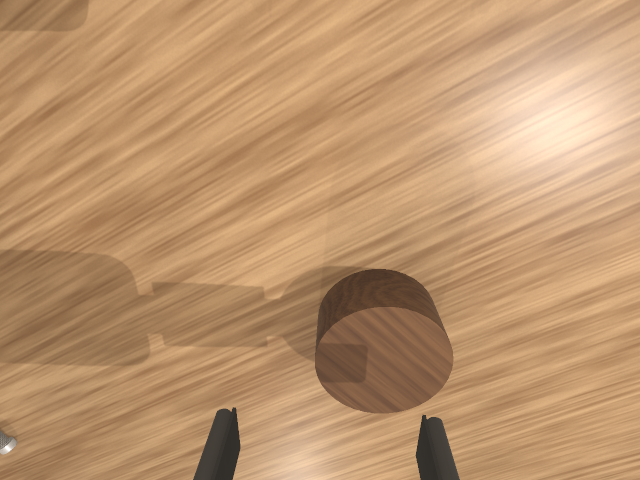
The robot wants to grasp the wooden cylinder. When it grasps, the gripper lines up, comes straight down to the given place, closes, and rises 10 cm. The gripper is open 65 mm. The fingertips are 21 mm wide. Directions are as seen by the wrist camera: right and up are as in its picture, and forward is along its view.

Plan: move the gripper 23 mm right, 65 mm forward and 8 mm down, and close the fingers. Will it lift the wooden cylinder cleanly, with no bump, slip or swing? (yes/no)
no

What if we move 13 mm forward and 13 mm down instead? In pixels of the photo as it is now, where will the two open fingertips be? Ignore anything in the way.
(245, 443) and (409, 450)

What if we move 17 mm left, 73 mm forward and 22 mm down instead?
(236, 402) and (353, 406)

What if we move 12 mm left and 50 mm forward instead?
(236, 377) and (367, 382)
